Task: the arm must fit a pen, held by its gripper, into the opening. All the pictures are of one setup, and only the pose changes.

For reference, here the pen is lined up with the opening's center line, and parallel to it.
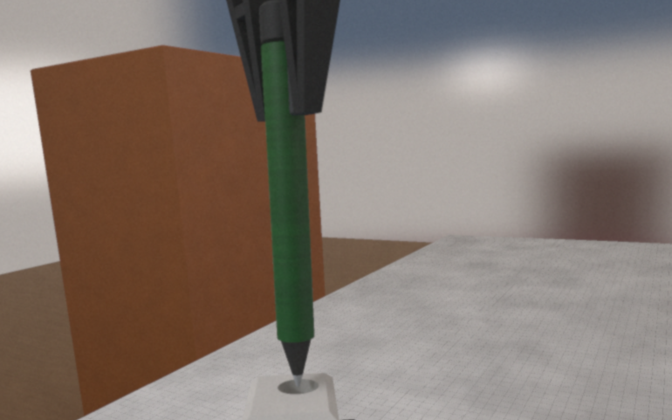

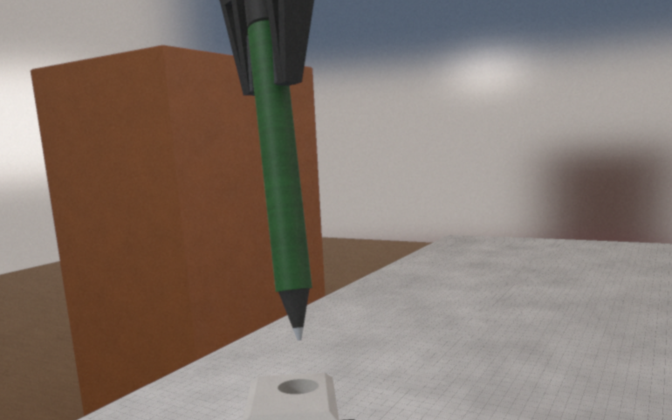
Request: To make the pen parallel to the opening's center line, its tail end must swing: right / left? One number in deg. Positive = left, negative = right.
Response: -3
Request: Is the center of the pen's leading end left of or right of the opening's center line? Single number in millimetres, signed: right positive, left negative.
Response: 1.0
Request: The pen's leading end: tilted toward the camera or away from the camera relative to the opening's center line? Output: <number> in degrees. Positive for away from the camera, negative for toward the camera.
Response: -14
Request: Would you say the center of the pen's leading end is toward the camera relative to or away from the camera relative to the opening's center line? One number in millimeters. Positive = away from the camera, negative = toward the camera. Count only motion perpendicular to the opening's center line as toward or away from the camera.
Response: 1.1
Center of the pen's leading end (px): (299, 340)
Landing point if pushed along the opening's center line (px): (301, 384)
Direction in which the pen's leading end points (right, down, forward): [0.11, 0.99, -0.09]

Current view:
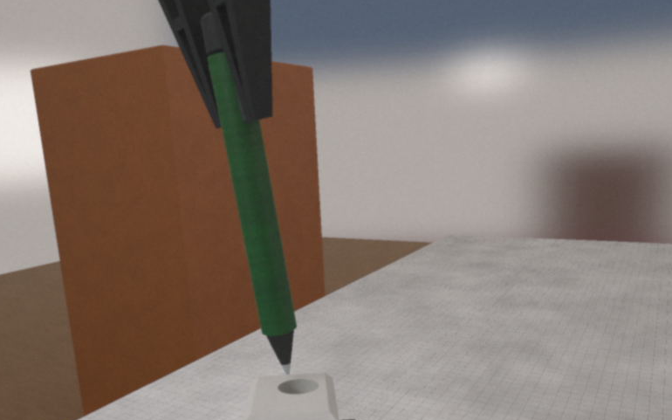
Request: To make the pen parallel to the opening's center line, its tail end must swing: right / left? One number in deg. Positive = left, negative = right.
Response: -7
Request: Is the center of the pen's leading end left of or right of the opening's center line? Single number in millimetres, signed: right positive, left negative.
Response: -2.8
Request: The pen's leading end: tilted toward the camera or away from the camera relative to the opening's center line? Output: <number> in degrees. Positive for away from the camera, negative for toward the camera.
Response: 3
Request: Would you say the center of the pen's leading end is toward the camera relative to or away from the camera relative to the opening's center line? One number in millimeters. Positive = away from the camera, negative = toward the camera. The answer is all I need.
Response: 10.0
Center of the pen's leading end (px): (287, 374)
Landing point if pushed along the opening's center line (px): (287, 374)
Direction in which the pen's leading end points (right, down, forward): [0.16, 0.96, 0.22]

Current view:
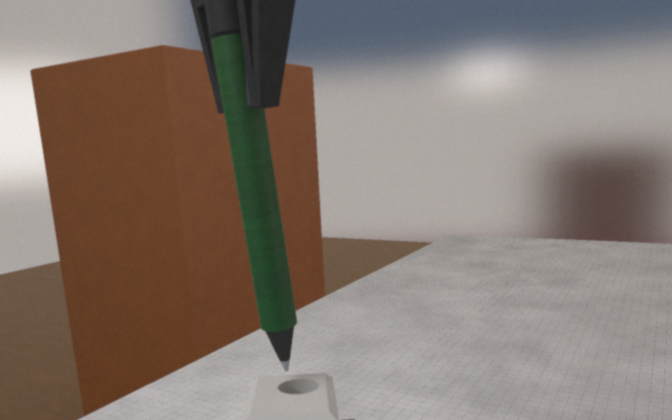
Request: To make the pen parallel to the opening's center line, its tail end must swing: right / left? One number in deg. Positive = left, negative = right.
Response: -6
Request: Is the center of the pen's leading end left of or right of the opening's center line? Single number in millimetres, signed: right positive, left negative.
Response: -3.1
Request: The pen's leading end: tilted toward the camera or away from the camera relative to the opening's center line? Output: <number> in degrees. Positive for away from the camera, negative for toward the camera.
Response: 5
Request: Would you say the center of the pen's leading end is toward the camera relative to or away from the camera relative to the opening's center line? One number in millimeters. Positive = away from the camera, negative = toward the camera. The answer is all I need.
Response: 5.6
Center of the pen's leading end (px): (286, 370)
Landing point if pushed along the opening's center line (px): (287, 380)
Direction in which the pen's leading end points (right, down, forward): [0.13, 0.96, 0.24]

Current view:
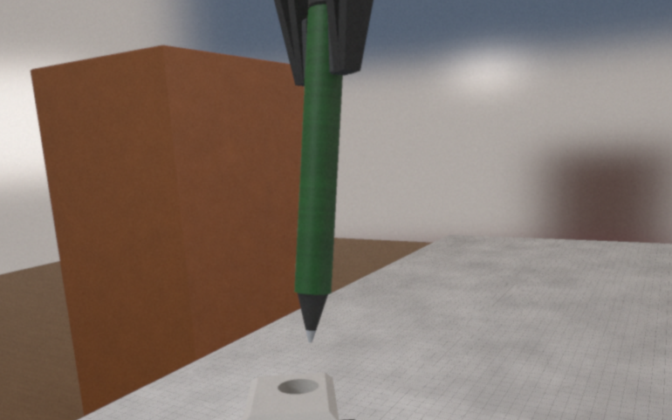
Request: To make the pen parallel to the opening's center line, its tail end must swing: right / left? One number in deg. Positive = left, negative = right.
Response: 6
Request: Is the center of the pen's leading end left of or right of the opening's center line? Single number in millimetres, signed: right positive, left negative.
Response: 3.9
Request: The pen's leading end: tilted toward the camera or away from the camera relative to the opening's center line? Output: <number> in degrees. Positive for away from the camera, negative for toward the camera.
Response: -5
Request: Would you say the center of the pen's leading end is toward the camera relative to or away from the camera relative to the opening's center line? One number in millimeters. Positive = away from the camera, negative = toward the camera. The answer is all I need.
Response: 2.5
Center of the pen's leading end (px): (310, 342)
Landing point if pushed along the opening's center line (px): (312, 382)
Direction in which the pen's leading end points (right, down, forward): [-0.05, 1.00, 0.06]

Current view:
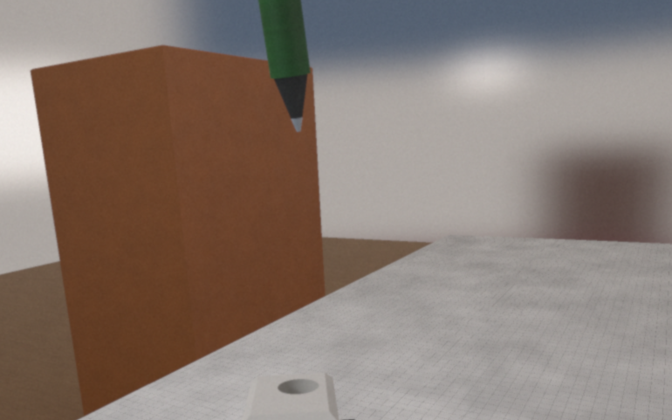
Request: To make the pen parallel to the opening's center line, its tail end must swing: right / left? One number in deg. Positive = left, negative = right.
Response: -6
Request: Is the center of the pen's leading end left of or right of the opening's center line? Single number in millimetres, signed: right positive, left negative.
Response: 3.4
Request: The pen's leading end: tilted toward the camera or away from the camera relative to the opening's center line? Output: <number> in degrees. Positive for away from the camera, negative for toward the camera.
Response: 12
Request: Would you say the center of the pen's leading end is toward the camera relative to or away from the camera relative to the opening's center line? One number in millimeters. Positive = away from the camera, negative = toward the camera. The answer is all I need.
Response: 2.3
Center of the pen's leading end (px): (298, 131)
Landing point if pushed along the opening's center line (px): (310, 382)
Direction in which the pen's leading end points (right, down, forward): [0.13, 0.92, 0.37]

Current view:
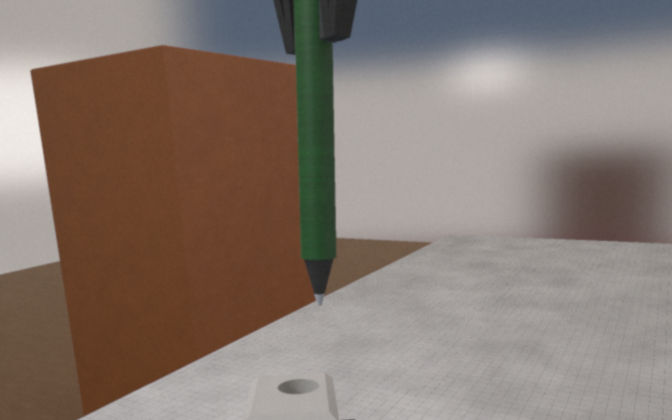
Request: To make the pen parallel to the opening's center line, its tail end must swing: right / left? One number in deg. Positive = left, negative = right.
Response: 1
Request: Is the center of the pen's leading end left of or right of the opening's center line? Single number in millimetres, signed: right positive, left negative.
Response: 7.2
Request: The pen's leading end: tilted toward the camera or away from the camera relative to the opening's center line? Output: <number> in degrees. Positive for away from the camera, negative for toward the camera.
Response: -1
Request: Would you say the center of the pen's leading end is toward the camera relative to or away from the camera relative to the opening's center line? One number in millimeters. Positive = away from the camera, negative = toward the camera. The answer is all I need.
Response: 10.6
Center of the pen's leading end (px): (319, 305)
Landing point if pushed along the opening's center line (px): (322, 372)
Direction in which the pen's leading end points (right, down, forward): [0.02, 0.99, 0.13]

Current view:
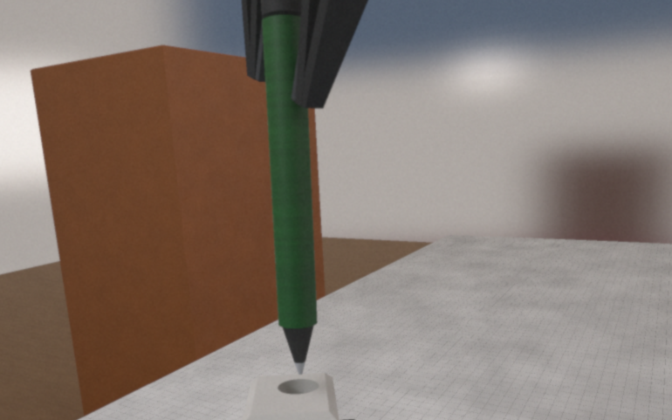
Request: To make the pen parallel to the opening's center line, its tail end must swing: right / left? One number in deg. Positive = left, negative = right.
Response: 0
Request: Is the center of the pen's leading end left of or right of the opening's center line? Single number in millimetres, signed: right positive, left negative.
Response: 0.7
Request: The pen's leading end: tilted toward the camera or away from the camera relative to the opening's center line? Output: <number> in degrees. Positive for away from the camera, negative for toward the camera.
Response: 0
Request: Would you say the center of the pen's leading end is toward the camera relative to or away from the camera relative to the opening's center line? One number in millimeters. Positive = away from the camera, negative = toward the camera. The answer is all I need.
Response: -4.5
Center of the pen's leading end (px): (300, 374)
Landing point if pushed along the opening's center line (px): (301, 392)
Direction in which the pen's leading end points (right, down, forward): [0.04, 0.99, 0.15]
